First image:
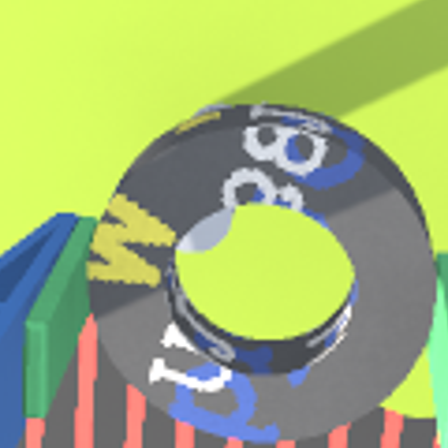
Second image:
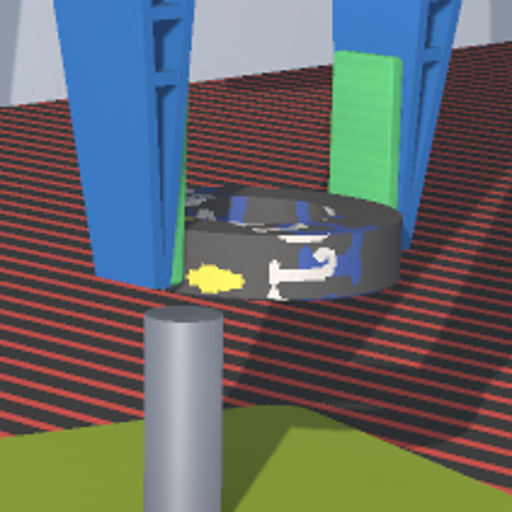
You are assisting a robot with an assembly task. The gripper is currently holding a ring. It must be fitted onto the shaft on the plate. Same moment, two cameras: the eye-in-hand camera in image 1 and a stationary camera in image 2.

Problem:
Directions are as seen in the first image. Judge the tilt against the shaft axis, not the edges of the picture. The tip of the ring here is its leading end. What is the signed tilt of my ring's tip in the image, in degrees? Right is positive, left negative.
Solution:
-2°
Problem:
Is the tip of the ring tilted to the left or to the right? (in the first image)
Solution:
The tip is tilted to the left.
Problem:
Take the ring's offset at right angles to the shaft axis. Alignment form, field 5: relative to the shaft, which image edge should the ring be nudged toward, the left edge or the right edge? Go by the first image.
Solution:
Left edge
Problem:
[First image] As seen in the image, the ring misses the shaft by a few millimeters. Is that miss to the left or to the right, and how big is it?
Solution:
To the right, 9.8 mm
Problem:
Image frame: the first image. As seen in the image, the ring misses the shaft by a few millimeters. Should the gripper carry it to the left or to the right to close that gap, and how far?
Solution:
To the left, 9.8 mm
